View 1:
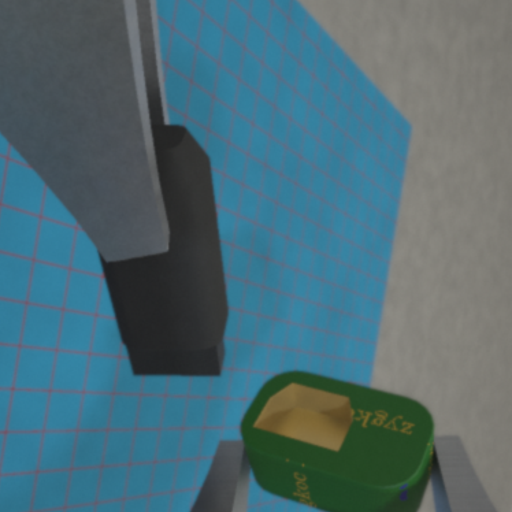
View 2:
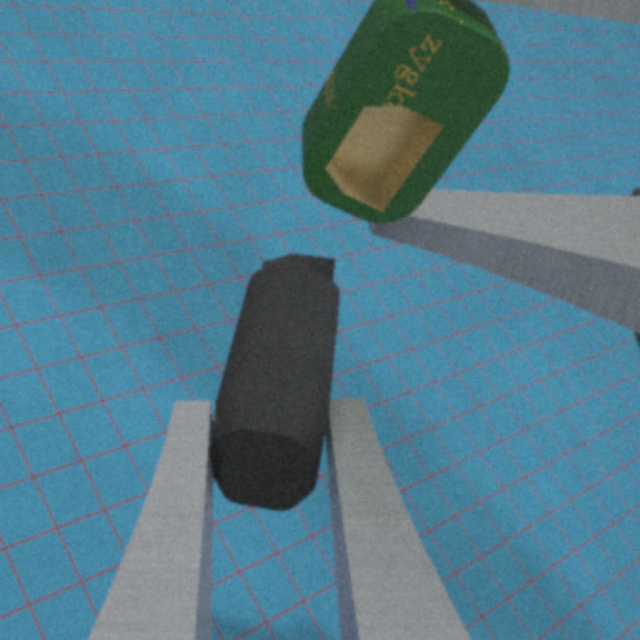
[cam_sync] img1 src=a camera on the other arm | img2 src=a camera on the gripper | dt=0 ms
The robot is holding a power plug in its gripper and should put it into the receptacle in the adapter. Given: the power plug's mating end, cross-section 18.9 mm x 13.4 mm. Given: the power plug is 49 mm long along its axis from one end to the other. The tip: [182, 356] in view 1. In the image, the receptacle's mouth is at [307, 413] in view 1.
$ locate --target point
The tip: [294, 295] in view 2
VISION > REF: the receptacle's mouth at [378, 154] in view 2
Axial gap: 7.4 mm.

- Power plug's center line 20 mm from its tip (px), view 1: [168, 281]
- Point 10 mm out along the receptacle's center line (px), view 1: [302, 382]
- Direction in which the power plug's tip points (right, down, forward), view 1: [0.02, 0.77, 0.64]
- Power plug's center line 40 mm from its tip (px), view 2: [269, 429]
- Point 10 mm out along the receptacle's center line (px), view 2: [383, 182]
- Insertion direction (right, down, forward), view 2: [0.09, -0.62, 0.78]
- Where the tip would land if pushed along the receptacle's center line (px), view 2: [294, 273]
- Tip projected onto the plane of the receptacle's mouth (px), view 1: [190, 378]

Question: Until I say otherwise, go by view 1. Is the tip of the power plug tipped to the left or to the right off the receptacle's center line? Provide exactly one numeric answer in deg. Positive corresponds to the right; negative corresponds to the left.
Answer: -6

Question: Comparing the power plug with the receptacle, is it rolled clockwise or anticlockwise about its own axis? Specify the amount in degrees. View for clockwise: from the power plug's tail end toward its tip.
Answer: Anticlockwise, 22°

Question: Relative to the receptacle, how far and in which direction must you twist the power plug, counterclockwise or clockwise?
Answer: Twist it 22° clockwise.

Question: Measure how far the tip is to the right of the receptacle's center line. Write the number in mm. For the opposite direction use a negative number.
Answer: -23.1

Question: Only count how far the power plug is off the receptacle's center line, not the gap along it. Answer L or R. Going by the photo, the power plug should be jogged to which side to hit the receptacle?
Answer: R

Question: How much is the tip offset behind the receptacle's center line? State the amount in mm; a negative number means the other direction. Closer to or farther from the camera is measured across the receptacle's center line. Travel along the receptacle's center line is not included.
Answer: 19.3

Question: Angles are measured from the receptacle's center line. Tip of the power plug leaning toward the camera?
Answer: Yes

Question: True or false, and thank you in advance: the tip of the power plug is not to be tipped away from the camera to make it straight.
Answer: False

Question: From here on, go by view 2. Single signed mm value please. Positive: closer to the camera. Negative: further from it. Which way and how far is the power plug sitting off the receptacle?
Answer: -24.6

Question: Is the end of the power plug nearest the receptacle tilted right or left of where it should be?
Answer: right

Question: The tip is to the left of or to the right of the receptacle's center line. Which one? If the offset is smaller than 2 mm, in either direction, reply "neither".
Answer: Left

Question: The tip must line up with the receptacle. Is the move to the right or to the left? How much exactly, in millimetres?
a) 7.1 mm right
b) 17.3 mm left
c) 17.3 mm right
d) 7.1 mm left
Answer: c
